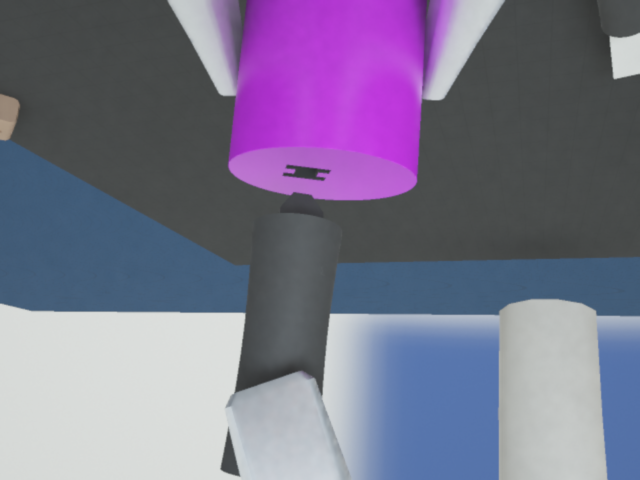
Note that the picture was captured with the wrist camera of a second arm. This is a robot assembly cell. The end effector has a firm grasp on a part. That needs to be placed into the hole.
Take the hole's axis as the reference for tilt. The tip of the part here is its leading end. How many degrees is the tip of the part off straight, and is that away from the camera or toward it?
5°, away from the camera
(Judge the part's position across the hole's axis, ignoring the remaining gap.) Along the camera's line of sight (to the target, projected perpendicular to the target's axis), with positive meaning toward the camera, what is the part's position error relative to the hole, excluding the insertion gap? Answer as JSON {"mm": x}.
{"mm": 6.0}
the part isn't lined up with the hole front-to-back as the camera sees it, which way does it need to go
back, away from the camera
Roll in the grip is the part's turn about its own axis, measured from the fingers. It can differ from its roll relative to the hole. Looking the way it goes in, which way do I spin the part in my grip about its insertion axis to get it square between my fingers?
Counterclockwise
